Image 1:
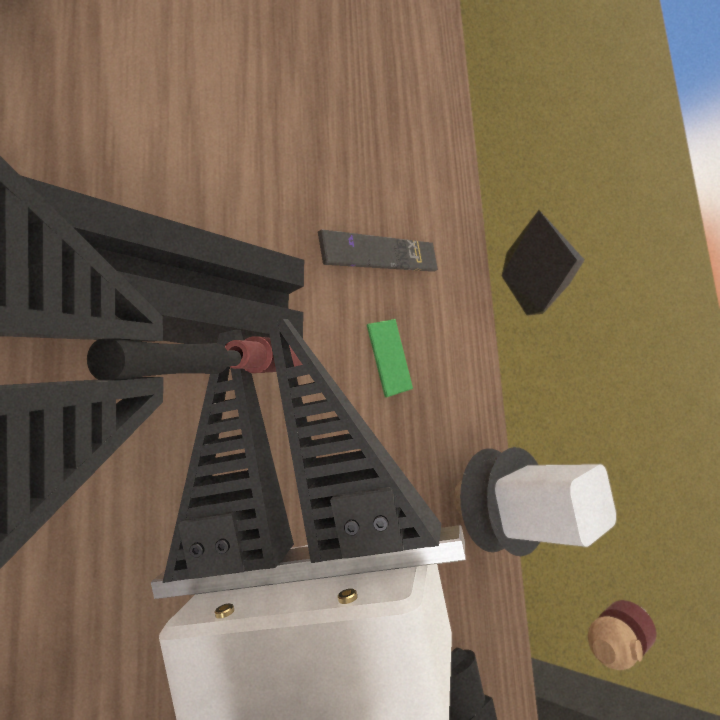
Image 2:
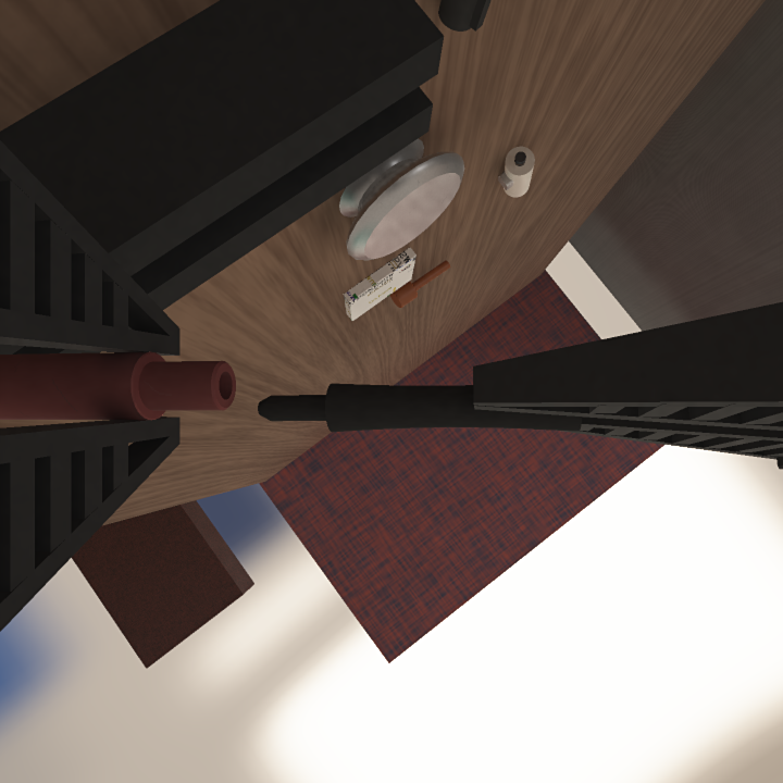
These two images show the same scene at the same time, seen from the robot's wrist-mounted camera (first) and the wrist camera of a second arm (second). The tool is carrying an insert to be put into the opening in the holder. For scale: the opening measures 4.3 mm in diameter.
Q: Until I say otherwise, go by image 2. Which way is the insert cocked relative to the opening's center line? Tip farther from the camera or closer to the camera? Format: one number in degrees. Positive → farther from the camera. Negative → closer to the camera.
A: 0
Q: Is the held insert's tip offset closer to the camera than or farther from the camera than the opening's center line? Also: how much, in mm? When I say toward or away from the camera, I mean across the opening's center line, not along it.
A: Closer, 2 mm
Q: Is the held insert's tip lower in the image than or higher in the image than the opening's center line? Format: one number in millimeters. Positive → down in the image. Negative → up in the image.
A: 3
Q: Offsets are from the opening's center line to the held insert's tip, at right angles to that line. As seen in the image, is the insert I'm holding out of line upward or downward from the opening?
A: downward
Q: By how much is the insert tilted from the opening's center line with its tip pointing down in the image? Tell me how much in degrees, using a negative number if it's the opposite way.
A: 1
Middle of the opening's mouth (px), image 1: (235, 354)
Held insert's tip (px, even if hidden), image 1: (237, 358)
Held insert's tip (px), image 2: (260, 408)
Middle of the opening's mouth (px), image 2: (225, 385)
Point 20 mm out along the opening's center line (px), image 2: (354, 384)
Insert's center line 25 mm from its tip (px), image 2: (430, 406)
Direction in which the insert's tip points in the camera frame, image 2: [-0.99, 0.02, 0.16]
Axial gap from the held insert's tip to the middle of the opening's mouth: 6 mm
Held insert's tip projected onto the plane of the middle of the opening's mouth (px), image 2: (220, 408)
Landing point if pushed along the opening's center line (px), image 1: (248, 358)
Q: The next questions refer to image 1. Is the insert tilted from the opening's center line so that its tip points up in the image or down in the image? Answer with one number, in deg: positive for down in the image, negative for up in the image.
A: 0
